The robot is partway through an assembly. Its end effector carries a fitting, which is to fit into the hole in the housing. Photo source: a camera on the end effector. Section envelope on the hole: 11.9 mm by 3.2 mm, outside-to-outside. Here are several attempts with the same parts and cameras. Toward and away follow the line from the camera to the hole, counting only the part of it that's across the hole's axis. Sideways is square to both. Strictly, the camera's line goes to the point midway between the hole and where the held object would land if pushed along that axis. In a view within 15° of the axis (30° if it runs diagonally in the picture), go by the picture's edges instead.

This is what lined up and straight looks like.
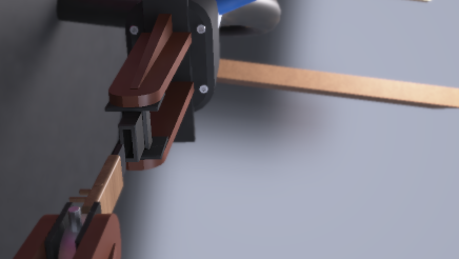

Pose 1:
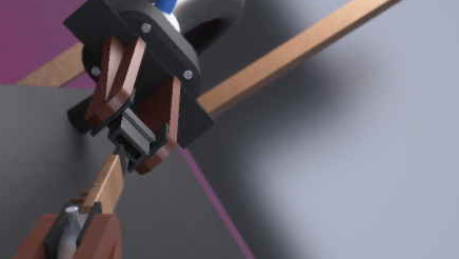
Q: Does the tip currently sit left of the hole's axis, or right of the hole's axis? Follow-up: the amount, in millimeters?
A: Left, 1 mm
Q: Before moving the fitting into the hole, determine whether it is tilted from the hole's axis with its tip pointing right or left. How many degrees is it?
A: Right, 6.8 degrees
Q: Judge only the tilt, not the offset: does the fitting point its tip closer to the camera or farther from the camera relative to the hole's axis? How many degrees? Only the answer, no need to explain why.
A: Closer, 4.9 degrees
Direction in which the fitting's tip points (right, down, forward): [-0.02, -0.37, 0.93]
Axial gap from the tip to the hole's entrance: 8 mm

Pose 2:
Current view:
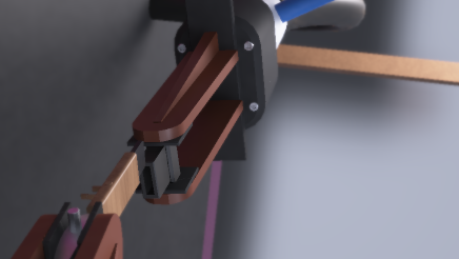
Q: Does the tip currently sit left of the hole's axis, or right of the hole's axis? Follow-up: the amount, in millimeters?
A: Left, 8 mm
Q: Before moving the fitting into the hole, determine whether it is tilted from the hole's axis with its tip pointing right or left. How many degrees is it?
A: Left, 1.8 degrees
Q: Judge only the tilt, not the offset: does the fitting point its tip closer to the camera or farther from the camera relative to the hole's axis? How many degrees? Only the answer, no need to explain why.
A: Farther, 1.3 degrees
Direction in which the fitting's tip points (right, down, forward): [0.10, -0.39, 0.91]
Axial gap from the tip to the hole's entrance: 1 mm

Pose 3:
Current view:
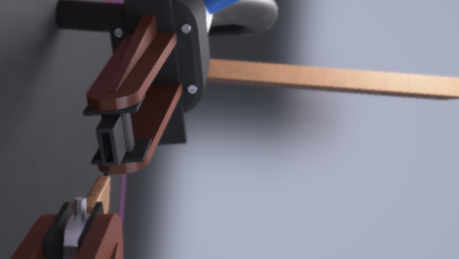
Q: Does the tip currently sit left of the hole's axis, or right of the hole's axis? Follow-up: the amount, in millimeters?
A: Right, 6 mm
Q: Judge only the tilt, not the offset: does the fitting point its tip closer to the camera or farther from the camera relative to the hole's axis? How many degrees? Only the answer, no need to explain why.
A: Farther, 13.0 degrees
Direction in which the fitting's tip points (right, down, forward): [-0.12, -0.17, 0.98]
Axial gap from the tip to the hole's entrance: 7 mm

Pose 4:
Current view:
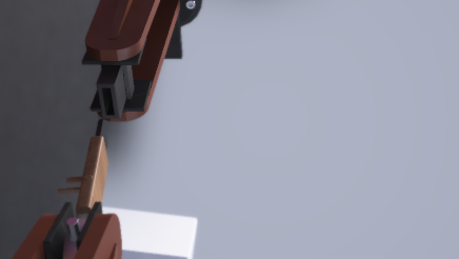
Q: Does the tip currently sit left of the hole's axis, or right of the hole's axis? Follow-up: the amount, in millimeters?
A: Right, 1 mm
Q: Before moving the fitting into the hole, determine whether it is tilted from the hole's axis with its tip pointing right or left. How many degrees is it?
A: Left, 4.2 degrees
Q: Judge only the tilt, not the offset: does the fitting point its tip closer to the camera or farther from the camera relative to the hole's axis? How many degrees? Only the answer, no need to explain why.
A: Farther, 4.0 degrees
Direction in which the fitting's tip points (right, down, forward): [-0.11, -0.55, 0.83]
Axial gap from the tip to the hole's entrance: 9 mm

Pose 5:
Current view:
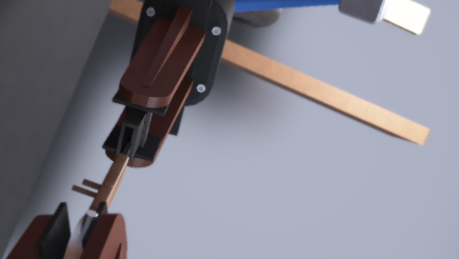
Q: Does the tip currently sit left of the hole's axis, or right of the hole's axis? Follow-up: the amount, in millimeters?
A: Right, 2 mm
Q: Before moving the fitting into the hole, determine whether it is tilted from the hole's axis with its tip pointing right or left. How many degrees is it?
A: Left, 0.4 degrees
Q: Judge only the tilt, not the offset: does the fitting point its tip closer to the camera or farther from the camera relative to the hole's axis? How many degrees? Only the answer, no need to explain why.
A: Farther, 1.2 degrees
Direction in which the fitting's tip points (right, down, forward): [0.00, -0.38, 0.92]
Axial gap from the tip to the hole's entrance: 9 mm

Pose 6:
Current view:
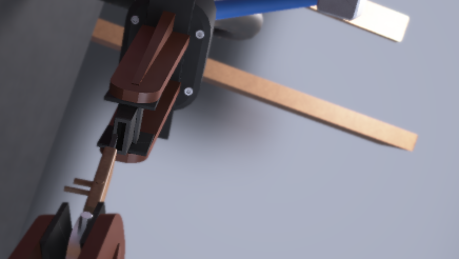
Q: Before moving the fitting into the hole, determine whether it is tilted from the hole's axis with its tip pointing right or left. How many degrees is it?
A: Left, 4.7 degrees
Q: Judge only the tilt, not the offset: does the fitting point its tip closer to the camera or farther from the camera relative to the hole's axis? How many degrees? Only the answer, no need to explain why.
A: Closer, 3.1 degrees
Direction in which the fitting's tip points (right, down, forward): [-0.07, -0.44, 0.89]
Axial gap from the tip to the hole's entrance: 18 mm

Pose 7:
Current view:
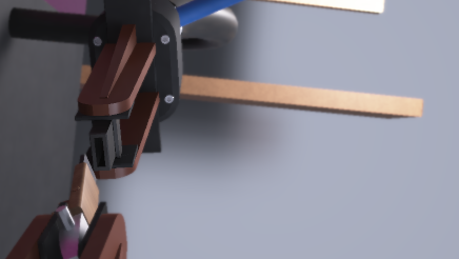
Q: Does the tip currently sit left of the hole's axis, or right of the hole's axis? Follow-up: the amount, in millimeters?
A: Left, 2 mm
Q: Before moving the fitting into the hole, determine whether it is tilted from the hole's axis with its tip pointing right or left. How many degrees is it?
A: Left, 5.7 degrees
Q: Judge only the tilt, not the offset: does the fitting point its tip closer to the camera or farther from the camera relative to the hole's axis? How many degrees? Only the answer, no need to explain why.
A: Farther, 5.2 degrees
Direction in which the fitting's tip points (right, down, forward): [-0.22, -0.30, 0.93]
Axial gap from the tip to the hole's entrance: 10 mm
